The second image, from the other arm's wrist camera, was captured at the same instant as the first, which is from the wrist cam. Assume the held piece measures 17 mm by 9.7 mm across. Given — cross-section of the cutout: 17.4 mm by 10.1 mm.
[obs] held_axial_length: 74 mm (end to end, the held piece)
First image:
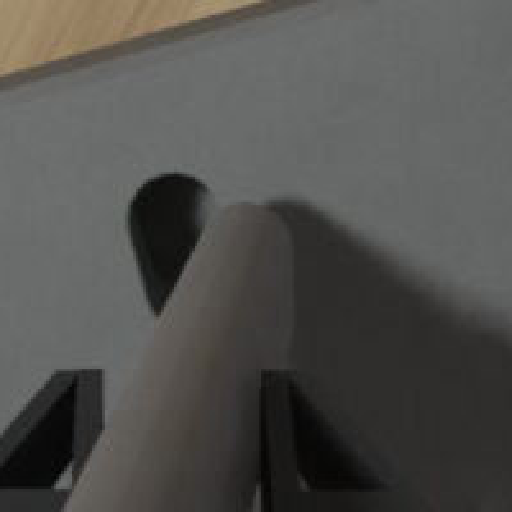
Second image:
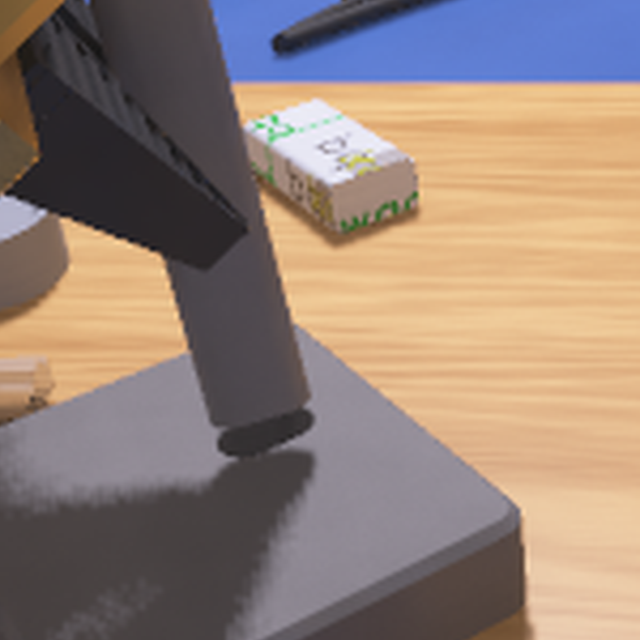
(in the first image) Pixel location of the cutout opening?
(183, 253)
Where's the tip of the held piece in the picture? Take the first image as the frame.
(246, 284)
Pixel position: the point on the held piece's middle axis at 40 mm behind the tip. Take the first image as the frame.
(180, 471)
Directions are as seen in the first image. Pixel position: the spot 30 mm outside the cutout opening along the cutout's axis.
(191, 346)
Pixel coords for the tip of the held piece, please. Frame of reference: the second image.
(260, 408)
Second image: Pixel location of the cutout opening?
(265, 430)
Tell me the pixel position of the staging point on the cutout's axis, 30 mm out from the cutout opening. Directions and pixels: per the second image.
(237, 276)
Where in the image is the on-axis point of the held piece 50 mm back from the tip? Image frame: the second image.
(179, 110)
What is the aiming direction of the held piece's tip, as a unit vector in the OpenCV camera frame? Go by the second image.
[0.20, 0.90, 0.40]
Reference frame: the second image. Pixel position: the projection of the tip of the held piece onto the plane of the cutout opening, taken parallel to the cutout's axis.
(269, 452)
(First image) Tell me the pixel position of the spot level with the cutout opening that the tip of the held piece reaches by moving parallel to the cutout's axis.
(241, 260)
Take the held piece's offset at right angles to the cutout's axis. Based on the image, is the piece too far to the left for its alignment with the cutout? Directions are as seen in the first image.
No
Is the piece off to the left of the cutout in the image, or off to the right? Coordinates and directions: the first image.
It's off to the right.
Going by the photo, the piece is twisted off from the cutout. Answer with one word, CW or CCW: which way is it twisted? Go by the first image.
CW
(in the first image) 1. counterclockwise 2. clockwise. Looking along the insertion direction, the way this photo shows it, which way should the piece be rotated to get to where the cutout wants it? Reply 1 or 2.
1
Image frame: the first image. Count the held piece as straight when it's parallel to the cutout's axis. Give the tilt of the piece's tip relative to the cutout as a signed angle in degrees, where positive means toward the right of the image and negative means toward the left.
+11.5°
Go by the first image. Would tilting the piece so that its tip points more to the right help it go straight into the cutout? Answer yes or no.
no
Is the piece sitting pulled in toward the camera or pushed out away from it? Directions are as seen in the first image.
Pushed out away from the camera, 1.8 mm.
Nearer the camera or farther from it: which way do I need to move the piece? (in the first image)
Nearer the camera.
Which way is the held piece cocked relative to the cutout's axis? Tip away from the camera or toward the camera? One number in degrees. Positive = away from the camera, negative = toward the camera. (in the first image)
-1.3
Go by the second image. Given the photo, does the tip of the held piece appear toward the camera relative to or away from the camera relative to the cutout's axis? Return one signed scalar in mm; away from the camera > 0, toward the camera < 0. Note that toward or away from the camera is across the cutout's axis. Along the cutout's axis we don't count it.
-6.4
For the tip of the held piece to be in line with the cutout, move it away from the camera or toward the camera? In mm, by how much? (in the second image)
away, 6.4 mm
